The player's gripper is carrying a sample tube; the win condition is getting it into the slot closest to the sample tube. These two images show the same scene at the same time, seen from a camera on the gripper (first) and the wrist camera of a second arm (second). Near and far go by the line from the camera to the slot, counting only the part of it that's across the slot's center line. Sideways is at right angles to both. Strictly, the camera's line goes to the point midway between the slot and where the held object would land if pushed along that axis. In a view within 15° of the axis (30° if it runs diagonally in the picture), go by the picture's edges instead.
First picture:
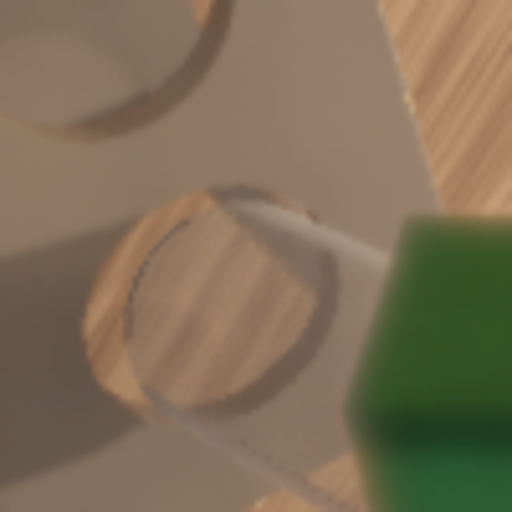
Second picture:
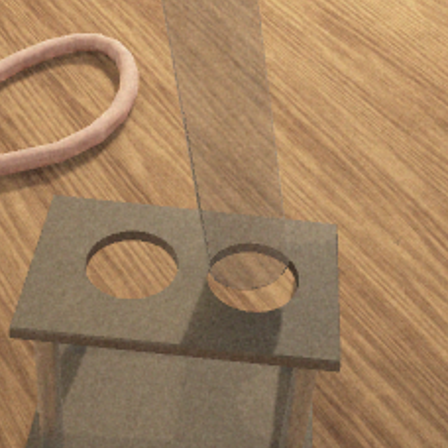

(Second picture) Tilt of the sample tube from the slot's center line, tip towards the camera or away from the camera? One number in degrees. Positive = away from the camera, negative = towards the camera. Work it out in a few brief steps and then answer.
If it were straight, the sample tube would be seen about 44° from end-on
It's seen about 51° from end-on
Its back end leans 51 - 44 = 7° away from the camera, so its tip points towards the camera
So: -7
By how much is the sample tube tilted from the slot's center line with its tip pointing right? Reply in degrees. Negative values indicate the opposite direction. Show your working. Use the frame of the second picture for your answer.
Tip at (249, 265)
50 mm back along its center line: (216, 41)
If it were straight, that would be at (275, 58)
The difference has a component of 61.7 px left
At about 5.82 px/mm, that's 61.7 / 5.82 = 10.6 mm
Its back end leans asin(10.6 / 50) = 12° that way, so its tip points right
So: +12
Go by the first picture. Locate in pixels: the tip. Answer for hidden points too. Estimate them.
(232, 317)
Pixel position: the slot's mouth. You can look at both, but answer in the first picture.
(216, 309)
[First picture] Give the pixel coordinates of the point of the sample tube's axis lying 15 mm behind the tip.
(343, 375)
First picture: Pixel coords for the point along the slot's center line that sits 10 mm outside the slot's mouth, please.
(283, 379)
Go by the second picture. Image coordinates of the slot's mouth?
(252, 276)
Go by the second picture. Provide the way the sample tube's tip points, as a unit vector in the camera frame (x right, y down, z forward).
[0.12, 0.87, 0.49]
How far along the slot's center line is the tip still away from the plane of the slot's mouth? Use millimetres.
2.8 mm
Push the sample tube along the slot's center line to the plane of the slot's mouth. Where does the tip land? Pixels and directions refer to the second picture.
(248, 275)
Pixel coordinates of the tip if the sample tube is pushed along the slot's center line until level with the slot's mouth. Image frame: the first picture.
(213, 297)
